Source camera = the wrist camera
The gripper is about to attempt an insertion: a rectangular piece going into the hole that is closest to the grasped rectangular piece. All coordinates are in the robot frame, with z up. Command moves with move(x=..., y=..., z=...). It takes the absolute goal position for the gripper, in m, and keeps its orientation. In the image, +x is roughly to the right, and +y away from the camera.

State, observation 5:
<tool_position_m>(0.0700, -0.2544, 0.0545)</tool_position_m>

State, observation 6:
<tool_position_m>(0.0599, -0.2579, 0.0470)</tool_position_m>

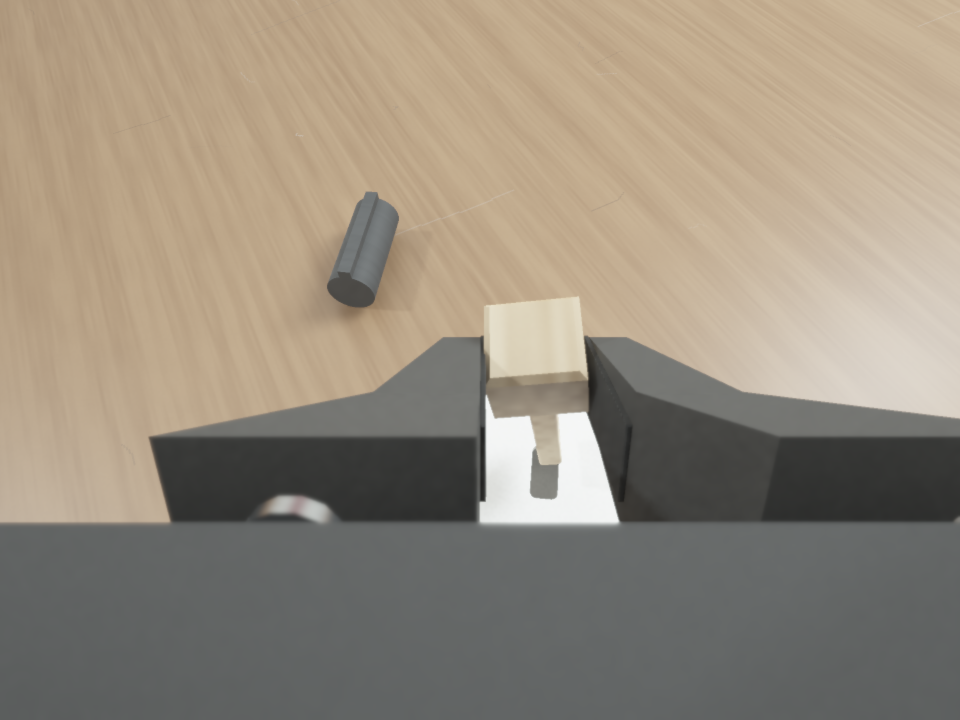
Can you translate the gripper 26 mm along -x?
move(x=0.0339, y=-0.2579, z=0.0470)
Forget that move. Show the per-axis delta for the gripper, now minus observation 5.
(-0.0101, -0.0035, -0.0075)
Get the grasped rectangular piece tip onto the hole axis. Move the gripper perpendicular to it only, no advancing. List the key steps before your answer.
Now at (0.0599, -0.2579, 0.0470)
Move by (-0.0002, -0.0030, 0.0000)
x: 0.0599 - 0.0002 = 0.0597
y: -0.2579 - 0.0030 = -0.2609
z: 0.0470 + 0.0000 = 0.0470
So: move(x=0.0597, y=-0.2609, z=0.0470)
